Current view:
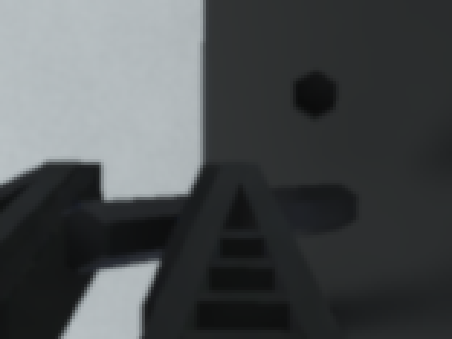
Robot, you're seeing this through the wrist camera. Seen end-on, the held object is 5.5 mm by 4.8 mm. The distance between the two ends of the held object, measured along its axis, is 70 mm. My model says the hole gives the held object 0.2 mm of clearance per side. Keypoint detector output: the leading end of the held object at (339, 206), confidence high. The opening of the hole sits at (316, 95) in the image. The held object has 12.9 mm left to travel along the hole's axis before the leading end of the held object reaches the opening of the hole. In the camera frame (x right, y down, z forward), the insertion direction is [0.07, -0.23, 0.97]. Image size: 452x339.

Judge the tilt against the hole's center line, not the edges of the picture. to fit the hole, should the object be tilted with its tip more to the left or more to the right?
left

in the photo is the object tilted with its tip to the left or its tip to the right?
right

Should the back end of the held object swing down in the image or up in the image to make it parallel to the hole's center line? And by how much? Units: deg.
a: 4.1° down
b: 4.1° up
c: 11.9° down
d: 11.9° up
c

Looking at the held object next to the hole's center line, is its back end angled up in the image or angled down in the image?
Up

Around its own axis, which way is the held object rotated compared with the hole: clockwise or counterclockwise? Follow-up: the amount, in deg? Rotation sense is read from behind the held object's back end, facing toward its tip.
0.9° counterclockwise

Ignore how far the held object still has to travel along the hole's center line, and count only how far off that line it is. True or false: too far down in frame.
True

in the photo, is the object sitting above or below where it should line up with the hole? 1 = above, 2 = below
2

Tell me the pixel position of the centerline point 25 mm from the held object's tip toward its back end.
(270, 215)

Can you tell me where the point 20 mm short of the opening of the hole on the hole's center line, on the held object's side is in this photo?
(301, 127)

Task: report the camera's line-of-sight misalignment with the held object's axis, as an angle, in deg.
16.3

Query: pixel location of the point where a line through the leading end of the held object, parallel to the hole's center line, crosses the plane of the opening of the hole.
(345, 181)

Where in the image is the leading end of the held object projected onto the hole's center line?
(307, 115)

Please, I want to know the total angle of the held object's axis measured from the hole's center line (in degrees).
17.4
